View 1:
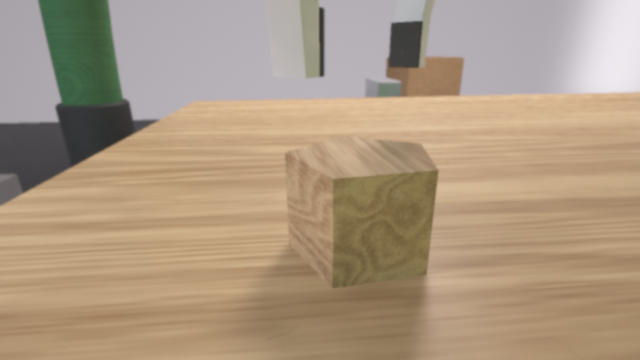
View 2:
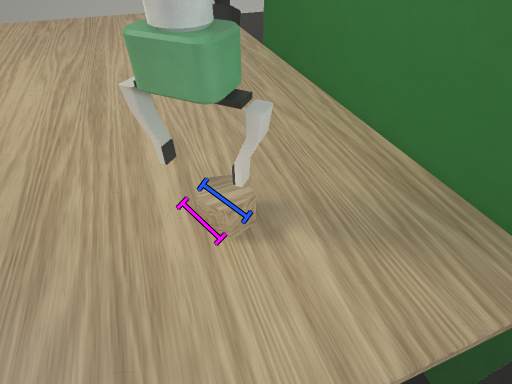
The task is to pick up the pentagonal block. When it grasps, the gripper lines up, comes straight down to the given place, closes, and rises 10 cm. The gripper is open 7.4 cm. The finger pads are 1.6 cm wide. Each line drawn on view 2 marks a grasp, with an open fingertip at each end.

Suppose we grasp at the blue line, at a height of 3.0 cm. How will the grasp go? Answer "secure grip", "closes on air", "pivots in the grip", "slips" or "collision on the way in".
secure grip
